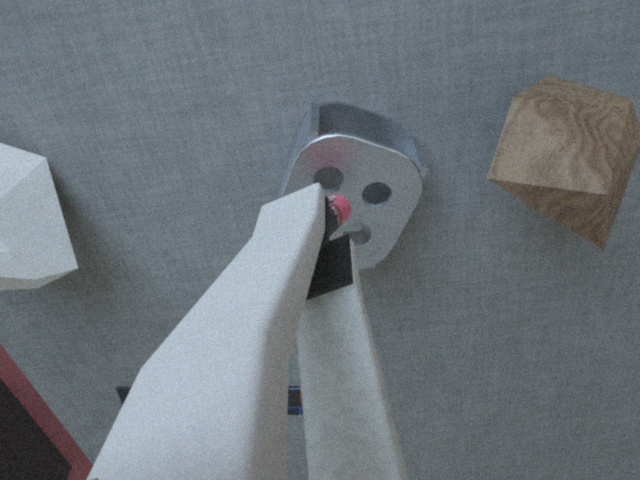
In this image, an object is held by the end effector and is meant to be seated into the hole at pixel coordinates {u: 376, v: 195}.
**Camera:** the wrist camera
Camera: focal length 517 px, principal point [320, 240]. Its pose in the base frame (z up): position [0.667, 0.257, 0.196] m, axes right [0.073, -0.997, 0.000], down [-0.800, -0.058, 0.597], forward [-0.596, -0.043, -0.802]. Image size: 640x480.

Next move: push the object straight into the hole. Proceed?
Not yet. Tilt the object's back end 13° right and 23° to the far side, pivoting on its tip. Move the object 15.0 mm right and 4.1 mm to the far side. Then push it straight in.

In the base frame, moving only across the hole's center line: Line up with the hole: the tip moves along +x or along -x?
-x

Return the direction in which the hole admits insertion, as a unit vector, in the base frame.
[0.00, 0.00, -1.00]

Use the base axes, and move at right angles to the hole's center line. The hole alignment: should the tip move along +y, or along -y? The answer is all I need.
-y

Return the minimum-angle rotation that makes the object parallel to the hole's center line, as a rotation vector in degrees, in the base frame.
[17, -20, 0]
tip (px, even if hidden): [336, 208]
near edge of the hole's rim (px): [375, 182]
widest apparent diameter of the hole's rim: 30 px
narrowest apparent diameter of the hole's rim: 25 px
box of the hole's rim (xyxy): [361, 182, 391, 207]
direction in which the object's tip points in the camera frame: [0.27, -0.26, 0.93]
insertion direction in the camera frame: [0.00, -0.60, 0.80]
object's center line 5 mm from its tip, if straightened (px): [337, 216]
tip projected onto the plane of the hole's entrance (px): [335, 190]
